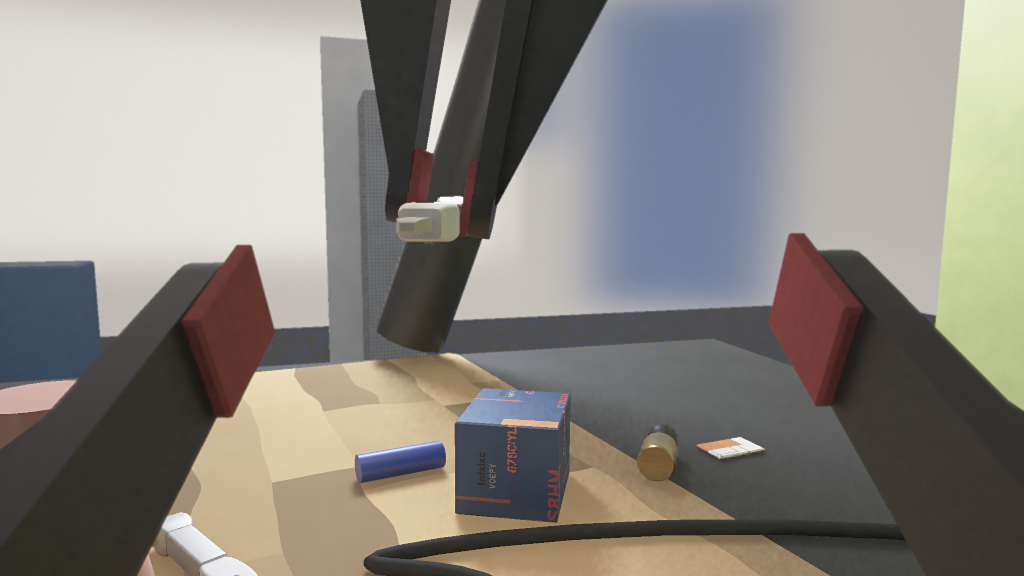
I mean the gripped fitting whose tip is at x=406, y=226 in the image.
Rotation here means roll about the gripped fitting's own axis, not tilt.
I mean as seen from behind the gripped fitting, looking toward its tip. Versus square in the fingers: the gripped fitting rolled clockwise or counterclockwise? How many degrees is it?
Clockwise, 10°
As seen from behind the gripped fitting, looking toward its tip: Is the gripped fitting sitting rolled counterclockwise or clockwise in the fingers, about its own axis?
Clockwise
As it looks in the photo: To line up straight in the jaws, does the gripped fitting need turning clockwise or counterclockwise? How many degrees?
Clockwise, 10°
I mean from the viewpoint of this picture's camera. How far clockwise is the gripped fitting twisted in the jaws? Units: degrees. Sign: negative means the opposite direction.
-10
